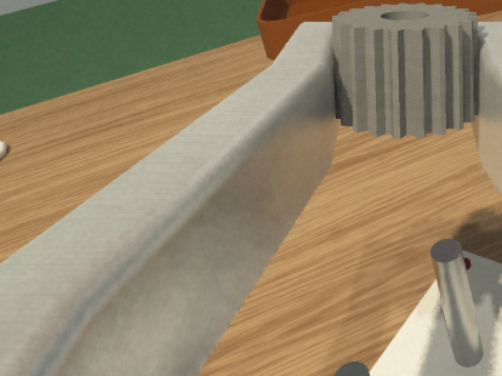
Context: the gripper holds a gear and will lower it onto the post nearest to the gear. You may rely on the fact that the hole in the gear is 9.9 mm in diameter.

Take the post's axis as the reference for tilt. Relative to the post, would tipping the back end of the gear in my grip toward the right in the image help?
No
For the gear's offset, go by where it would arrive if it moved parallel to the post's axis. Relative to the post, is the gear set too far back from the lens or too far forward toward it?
Too far forward toward the lens, 12.1 mm.
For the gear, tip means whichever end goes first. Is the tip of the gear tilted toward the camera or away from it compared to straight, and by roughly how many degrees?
Toward the camera, 8°
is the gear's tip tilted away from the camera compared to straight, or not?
no
